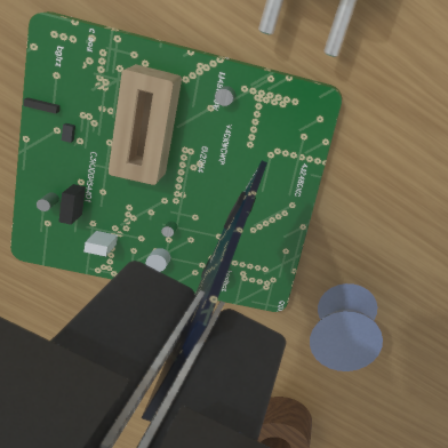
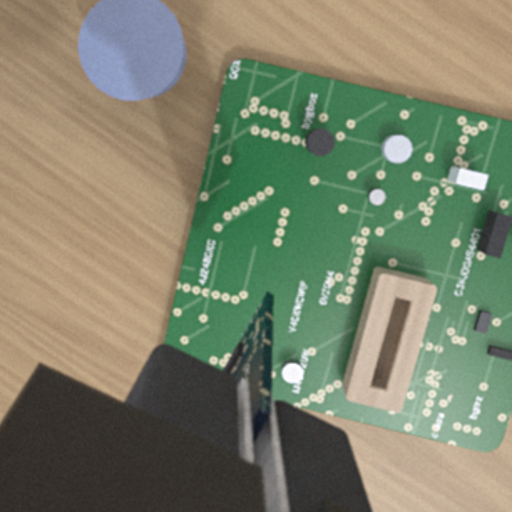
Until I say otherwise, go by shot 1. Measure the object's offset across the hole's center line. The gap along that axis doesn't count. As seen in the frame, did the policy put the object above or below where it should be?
Below
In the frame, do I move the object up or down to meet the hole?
up
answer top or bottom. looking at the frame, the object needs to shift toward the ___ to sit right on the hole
top
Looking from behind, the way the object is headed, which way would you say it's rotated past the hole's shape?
Clockwise.
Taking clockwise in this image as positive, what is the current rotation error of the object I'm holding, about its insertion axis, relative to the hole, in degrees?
+15°
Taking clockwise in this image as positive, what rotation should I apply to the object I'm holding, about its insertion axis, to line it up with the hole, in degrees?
-15°
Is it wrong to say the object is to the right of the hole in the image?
No
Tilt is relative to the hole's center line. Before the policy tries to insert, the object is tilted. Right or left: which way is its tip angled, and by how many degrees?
Left, 2 degrees
